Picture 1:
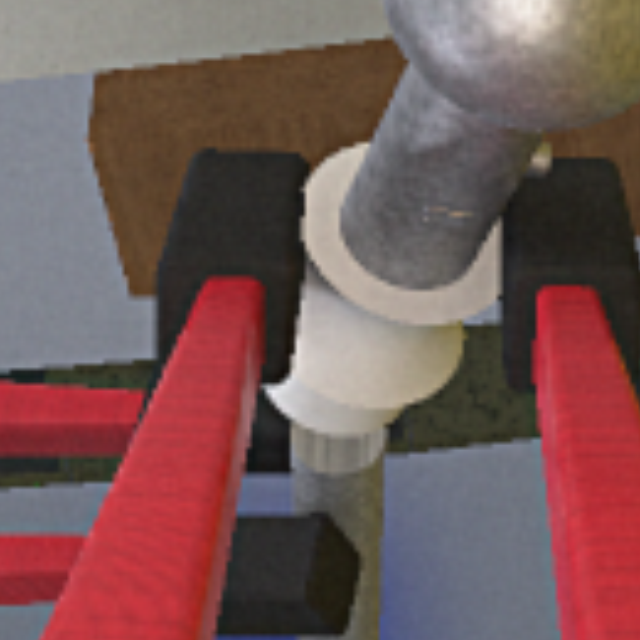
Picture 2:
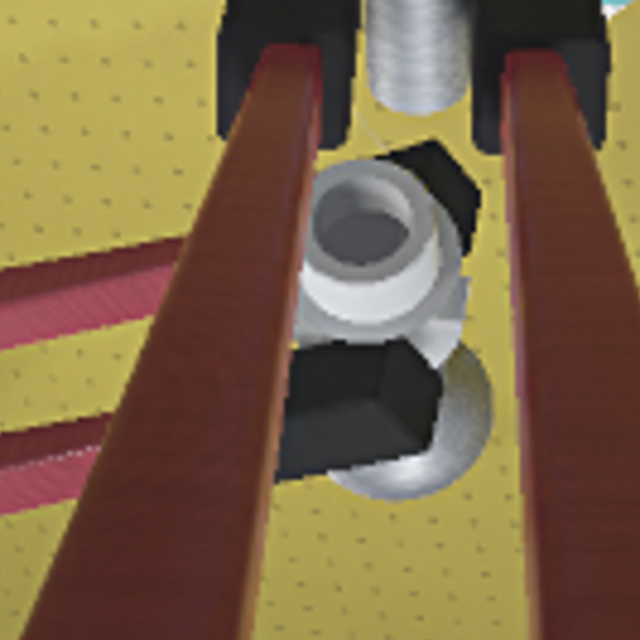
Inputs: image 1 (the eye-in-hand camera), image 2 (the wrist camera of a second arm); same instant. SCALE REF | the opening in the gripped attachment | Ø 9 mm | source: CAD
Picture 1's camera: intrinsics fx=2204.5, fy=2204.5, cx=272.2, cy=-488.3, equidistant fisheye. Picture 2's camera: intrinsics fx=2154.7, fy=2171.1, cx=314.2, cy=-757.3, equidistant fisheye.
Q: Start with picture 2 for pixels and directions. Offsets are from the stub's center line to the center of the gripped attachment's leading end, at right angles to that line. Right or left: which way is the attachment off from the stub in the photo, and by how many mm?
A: Left, 5.7 mm
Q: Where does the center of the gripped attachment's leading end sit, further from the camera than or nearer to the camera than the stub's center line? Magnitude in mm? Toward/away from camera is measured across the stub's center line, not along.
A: 1.2 mm further
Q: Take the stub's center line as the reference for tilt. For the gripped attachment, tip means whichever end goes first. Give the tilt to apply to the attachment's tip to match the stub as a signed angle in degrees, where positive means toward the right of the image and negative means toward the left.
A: +2°
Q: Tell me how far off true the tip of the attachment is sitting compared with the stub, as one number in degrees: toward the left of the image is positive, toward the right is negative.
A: 2°
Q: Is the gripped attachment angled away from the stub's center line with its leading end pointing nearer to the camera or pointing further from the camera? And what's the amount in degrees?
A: 16 degrees nearer
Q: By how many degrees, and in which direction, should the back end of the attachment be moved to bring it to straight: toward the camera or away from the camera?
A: 16°, toward the camera
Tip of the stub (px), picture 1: (338,435)
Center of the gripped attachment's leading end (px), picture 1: (333,370)
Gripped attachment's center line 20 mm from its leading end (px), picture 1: (404,238)
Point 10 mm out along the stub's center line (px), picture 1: (337,375)
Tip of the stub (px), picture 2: (419,76)
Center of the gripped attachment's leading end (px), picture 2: (361,220)
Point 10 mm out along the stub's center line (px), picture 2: (423,156)
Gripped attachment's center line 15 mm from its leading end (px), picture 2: (373,285)
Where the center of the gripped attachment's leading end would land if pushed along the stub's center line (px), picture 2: (351,70)
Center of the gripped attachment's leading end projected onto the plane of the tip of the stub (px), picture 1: (334,488)
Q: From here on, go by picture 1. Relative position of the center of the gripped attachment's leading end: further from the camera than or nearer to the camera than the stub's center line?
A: Nearer
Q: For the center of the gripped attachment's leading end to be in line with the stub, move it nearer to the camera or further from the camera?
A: Further
